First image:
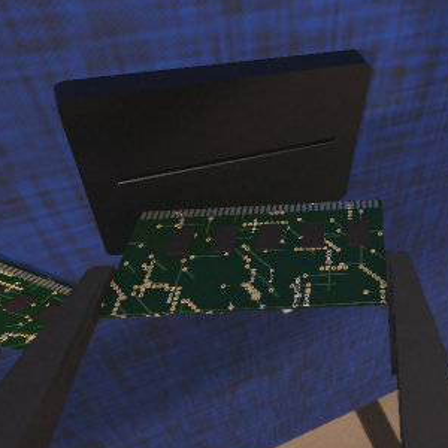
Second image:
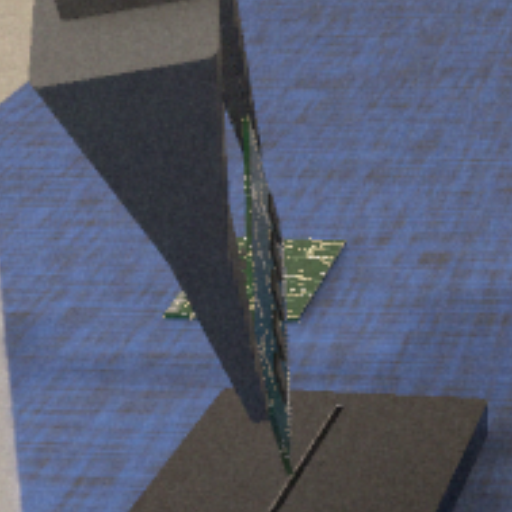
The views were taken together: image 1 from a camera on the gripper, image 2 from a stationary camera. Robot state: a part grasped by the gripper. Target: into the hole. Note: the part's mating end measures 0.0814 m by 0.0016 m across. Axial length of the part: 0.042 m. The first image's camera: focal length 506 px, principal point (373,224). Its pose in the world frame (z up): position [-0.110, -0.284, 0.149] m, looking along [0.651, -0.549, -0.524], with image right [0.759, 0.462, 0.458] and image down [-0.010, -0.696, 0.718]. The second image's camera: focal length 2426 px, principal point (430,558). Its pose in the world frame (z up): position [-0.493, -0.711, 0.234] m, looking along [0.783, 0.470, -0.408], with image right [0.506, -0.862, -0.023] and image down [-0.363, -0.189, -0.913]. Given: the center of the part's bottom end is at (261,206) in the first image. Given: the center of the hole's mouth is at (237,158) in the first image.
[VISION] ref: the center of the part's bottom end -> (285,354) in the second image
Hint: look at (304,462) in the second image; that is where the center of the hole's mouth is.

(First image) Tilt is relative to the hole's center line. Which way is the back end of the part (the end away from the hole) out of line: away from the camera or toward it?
Toward it
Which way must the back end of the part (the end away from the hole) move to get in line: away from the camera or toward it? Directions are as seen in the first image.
Away from the camera
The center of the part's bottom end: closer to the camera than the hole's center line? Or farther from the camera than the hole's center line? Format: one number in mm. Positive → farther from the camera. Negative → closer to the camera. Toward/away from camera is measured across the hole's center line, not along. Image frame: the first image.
-3
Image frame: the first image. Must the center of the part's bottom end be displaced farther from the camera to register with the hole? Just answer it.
Yes
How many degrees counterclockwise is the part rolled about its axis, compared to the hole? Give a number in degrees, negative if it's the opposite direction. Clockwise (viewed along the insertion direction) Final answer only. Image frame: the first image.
12
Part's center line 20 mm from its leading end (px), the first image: (253,251)
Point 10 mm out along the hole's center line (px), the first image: (245,176)
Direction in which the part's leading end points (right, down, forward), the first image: [-0.03, -0.71, 0.70]
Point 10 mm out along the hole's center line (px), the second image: (302,424)
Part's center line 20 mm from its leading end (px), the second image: (268,295)
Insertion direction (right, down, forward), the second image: [0.02, 0.91, 0.41]
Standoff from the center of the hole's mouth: 29 mm
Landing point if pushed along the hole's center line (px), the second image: (290,462)
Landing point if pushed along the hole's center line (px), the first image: (235,152)
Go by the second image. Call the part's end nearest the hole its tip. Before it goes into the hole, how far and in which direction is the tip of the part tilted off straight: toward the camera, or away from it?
25° away from the camera
